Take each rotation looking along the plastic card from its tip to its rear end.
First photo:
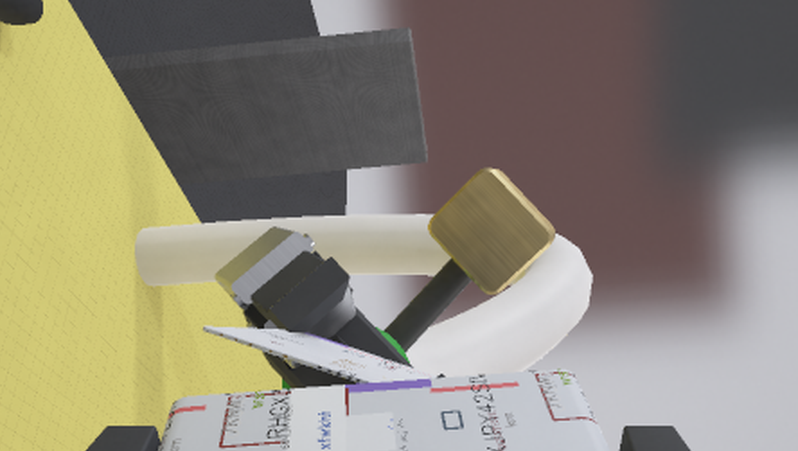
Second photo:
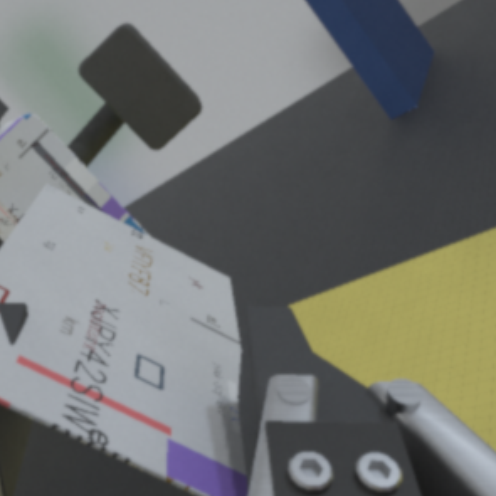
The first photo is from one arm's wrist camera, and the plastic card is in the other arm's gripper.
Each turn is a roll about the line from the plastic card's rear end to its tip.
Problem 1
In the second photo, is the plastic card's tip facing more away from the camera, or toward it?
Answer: Away
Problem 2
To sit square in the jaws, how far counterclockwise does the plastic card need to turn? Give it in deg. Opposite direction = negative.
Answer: -28
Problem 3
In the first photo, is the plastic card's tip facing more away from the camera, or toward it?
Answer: Toward
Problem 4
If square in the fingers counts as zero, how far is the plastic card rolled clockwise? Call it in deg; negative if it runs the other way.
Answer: -28
